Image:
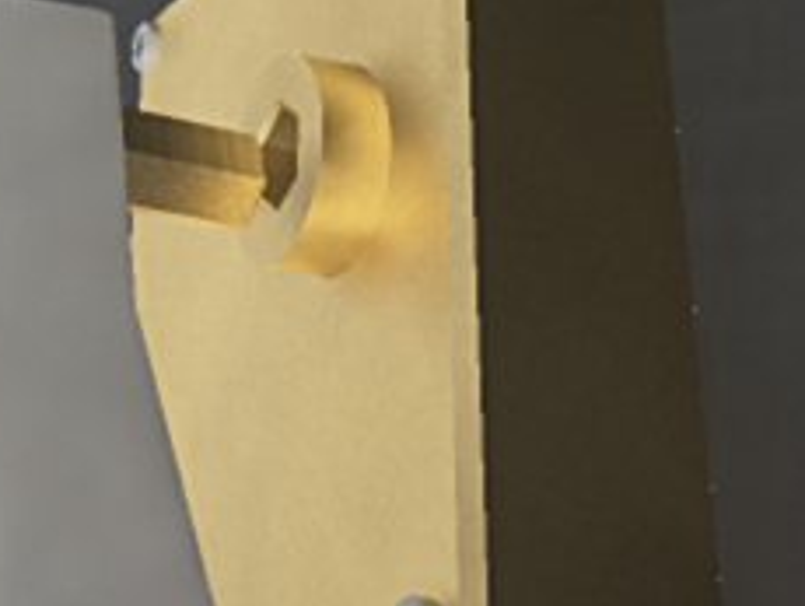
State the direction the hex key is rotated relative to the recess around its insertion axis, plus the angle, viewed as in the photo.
counterclockwise, 21°
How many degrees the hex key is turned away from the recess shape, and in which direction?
21° counterclockwise
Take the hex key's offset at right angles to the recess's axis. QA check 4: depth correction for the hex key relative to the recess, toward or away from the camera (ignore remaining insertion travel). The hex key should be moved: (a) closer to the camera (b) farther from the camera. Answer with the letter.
b
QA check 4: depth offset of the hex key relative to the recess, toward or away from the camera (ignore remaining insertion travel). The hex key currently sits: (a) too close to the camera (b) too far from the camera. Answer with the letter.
a
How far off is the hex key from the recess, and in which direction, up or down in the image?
2.9 mm down
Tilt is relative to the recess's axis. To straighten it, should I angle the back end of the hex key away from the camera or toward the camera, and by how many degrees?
Away from the camera, 6 degrees
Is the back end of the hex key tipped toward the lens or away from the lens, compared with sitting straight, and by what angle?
Toward the lens, 6°
